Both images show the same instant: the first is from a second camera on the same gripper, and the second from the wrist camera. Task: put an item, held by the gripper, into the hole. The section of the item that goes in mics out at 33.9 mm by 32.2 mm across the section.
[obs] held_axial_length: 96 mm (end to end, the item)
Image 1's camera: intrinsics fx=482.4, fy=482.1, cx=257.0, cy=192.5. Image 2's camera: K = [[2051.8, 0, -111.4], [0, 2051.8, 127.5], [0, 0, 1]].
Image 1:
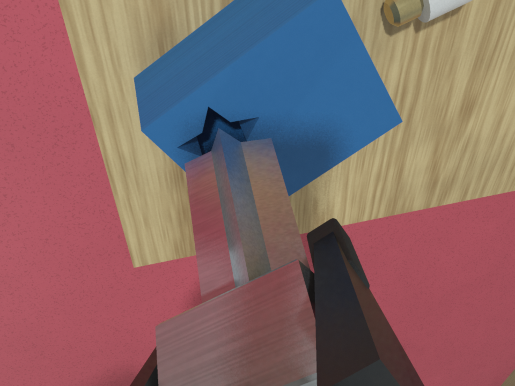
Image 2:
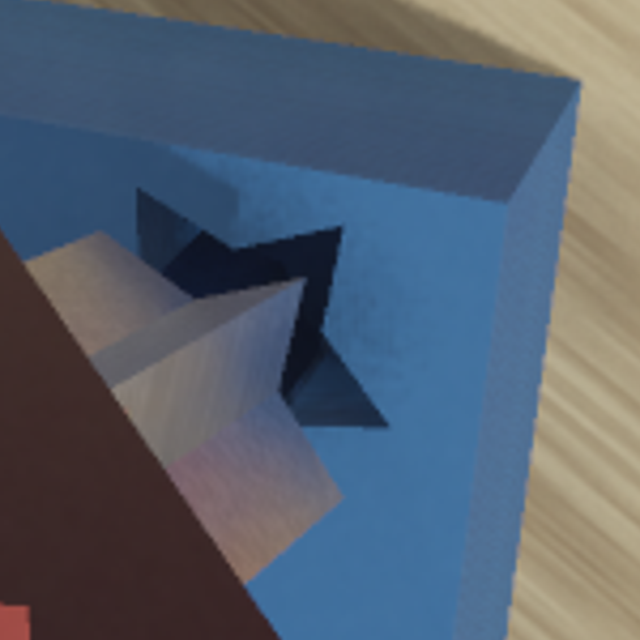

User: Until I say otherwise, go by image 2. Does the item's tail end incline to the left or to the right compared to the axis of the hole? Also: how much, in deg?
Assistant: left, 5°

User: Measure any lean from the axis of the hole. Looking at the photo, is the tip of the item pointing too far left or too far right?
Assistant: It's pointing too far right.

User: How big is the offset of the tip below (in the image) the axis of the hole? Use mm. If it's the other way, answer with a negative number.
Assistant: 1.1

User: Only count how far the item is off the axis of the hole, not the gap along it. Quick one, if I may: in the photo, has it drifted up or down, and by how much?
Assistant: Down, 1.1 mm

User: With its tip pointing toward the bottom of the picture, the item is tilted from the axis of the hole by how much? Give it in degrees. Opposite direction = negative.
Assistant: 8

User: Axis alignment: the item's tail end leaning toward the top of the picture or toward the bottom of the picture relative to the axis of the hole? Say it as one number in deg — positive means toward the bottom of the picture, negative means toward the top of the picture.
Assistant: -8

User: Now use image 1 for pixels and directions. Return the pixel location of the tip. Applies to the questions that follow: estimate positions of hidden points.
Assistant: (231, 158)

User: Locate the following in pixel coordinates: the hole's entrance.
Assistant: (222, 143)

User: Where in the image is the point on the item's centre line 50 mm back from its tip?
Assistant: (254, 270)

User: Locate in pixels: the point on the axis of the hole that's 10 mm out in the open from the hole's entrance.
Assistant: (227, 157)

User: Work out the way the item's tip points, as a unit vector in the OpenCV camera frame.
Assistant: [-0.19, -0.75, 0.63]

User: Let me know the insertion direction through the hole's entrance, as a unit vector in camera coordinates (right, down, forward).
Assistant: [-0.25, -0.64, 0.73]

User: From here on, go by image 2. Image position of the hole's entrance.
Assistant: (227, 340)

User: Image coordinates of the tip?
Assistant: (186, 394)

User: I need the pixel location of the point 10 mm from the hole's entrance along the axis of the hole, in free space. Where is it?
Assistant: (195, 379)

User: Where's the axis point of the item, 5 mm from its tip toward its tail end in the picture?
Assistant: (165, 407)

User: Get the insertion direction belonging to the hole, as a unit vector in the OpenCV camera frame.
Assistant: [0.45, -0.29, 0.85]

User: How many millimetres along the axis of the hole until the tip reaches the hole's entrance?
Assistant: 11.4 mm

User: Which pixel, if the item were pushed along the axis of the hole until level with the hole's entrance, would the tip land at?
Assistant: (223, 349)

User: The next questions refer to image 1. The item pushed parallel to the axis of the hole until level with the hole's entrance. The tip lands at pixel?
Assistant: (225, 142)

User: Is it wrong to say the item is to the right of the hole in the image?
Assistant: No
